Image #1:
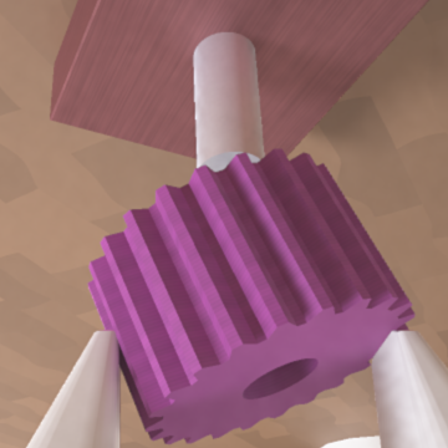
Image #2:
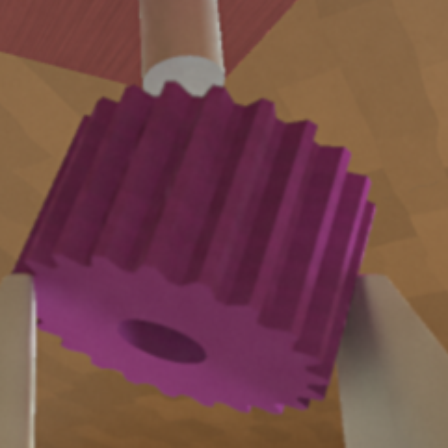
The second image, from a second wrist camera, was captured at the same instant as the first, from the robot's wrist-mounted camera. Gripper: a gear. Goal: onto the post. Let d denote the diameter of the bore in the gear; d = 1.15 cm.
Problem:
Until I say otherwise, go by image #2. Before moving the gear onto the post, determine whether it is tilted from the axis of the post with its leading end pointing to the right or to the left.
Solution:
right

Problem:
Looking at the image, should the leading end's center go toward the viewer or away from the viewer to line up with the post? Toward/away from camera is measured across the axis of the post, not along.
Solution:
toward

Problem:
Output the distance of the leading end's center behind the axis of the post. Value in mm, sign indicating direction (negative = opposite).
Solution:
3.0
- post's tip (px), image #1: [231, 173]
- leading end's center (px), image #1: [211, 242]
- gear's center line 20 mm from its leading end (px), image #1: [268, 355]
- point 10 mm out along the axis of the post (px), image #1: [234, 224]
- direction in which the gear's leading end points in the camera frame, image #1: [-0.36, -0.83, 0.42]
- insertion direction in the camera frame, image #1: [0.00, -0.90, 0.44]
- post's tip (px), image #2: [183, 82]
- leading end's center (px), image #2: [218, 183]
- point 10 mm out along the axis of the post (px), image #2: [188, 142]
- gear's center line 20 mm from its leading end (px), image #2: [171, 314]
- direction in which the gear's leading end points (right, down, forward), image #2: [0.36, -0.85, 0.39]
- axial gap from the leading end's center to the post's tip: 14.8 mm
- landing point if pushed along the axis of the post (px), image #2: [210, 92]
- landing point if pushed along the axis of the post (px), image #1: [208, 164]
